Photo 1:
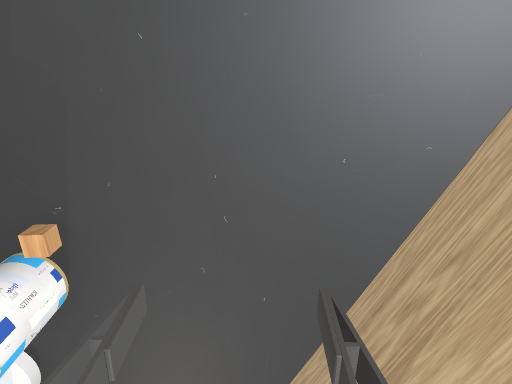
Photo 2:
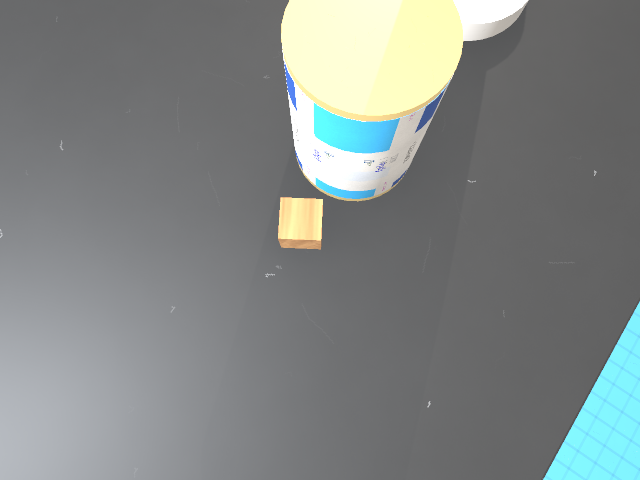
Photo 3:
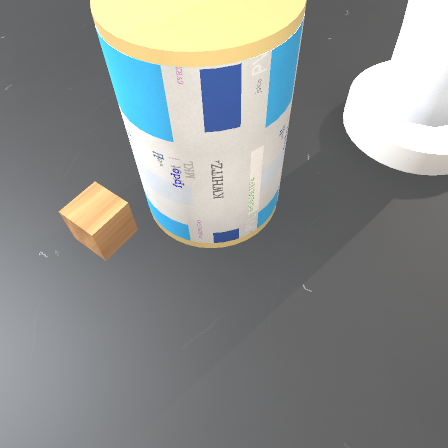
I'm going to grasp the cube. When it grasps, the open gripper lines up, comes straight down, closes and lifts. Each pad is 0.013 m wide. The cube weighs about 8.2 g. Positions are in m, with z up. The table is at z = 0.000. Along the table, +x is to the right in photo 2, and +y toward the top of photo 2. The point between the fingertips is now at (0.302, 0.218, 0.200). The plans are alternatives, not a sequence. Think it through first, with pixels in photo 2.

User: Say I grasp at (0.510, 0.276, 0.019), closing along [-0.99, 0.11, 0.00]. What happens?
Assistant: Open fingertips: (234, 211) and (355, 224)
Their height above the table: 0.019 m
Way in: clear.
The fingers overlap it by 0.005 m from their tips.
Width at the pads: 0.023 m
Once gripped, the pads press on it head-on.
Weight: about 8.2 g
Center of mass: (301, 224), 0.001 m horizontally from the middle of where it's gripped
The pads can hold that.
Answer: It's held firmly, and lifts cleanly.

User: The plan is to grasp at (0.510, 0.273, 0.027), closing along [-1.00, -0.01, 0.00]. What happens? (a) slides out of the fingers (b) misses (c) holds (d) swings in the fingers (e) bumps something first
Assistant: Open fingertips: (232, 218) and (358, 217)
Their height above the table: 0.027 m
Way in: clear.
Between the pads: nothing. They close 0.003 m short of it.
Answer: b

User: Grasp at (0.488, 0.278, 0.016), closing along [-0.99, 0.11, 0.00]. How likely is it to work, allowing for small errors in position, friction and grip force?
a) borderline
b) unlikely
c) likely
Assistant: Open fingertips: (197, 210) and (316, 222)
Their height above the table: 0.016 m
Way in: a finger hits the cube at (318, 209).
Answer: b
